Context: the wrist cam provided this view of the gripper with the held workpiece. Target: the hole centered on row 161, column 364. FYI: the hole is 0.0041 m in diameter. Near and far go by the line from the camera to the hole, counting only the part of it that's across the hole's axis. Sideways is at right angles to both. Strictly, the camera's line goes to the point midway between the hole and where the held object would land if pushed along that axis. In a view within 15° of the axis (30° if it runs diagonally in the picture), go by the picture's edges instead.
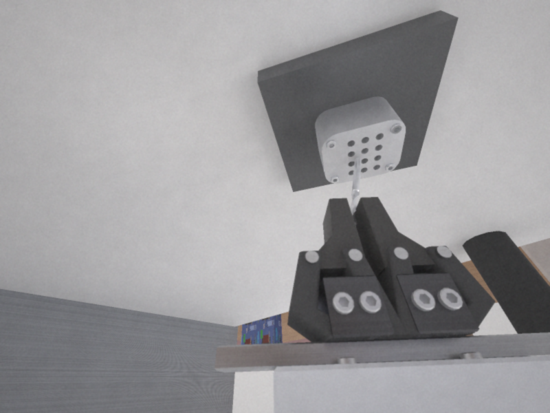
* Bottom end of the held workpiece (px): [358, 159]
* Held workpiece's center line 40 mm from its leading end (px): [353, 211]
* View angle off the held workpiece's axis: 37 degrees
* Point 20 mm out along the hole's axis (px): [375, 185]
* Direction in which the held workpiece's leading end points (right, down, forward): [0.28, -0.74, 0.61]
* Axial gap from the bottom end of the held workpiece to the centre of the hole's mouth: 0.6 mm
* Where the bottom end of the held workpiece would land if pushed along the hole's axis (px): [357, 159]
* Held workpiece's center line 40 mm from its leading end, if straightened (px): [381, 214]

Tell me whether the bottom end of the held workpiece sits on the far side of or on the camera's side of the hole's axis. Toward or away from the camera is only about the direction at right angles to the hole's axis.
Camera's side

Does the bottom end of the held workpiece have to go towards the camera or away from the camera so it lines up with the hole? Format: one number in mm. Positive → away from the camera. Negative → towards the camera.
3.6

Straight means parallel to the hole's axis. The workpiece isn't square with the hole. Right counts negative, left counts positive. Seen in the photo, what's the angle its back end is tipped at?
15°
